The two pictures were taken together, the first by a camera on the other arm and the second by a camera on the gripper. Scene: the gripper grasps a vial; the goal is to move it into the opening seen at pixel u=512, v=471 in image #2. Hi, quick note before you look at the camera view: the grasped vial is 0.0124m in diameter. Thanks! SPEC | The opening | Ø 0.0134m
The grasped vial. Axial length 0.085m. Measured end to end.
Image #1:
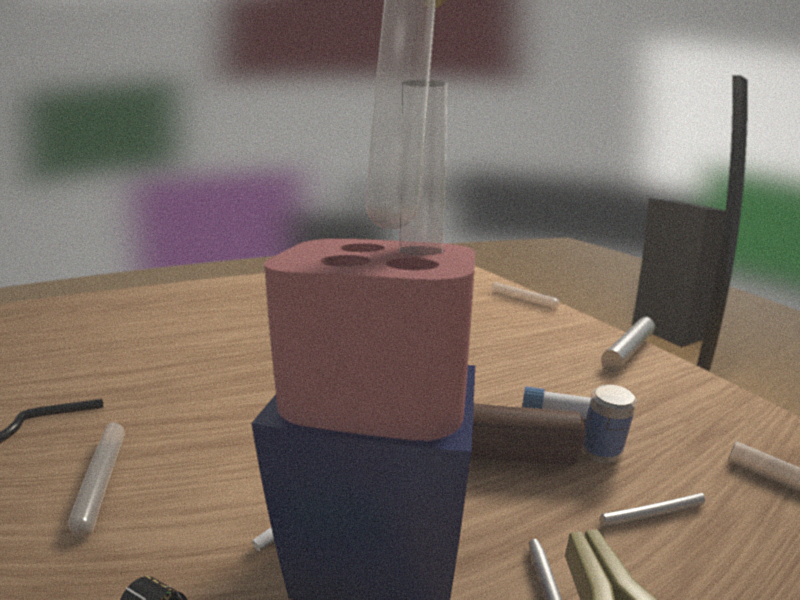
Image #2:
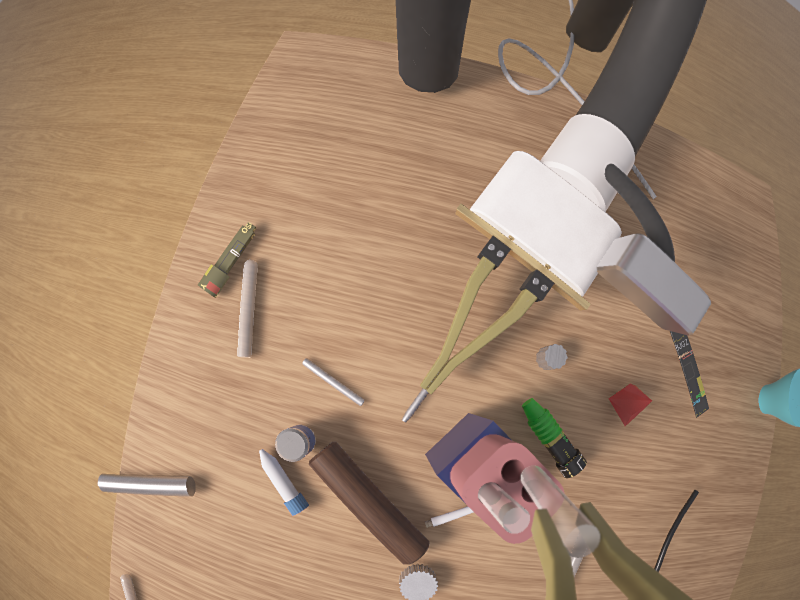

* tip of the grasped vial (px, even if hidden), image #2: [530, 474]
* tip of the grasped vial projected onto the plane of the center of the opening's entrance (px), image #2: [524, 470]
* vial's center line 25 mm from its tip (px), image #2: [541, 488]
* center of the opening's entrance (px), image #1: [412, 263]
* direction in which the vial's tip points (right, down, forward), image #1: [-0.08, 0.98, 0.18]
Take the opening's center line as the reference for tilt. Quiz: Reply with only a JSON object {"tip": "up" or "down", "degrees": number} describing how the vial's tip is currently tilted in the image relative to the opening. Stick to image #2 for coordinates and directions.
{"tip": "up", "degrees": 4}
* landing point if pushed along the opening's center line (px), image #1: [389, 267]
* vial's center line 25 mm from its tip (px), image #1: [398, 123]
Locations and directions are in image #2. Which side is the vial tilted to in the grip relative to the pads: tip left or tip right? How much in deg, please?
6° right
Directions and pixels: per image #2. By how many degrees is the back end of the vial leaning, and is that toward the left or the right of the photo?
8°, toward the left.
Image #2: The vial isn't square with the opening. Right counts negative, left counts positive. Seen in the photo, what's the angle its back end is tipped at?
8°
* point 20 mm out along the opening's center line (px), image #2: [524, 479]
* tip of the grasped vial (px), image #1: [389, 228]
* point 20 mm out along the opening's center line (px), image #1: [414, 182]
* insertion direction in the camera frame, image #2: [-0.03, 0.21, 0.98]
